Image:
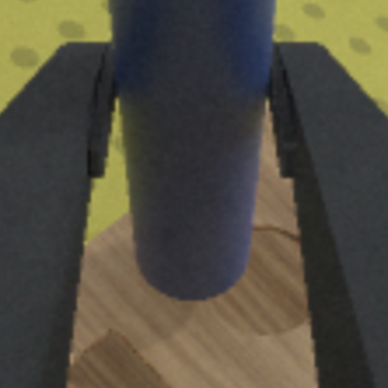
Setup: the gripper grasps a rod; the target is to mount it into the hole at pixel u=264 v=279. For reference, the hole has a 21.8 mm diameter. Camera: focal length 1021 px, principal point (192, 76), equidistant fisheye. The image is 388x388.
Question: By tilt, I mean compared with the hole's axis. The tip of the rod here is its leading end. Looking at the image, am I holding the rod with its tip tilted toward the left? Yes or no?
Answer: No
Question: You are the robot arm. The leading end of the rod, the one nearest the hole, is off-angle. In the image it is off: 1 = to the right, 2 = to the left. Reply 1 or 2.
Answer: 1
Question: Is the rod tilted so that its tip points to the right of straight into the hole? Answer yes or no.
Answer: yes
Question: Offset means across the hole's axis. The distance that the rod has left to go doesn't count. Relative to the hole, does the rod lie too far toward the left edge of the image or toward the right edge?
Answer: It lies too far toward the left edge.
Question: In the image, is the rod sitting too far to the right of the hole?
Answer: No
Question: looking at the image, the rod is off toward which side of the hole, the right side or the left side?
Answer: the left side
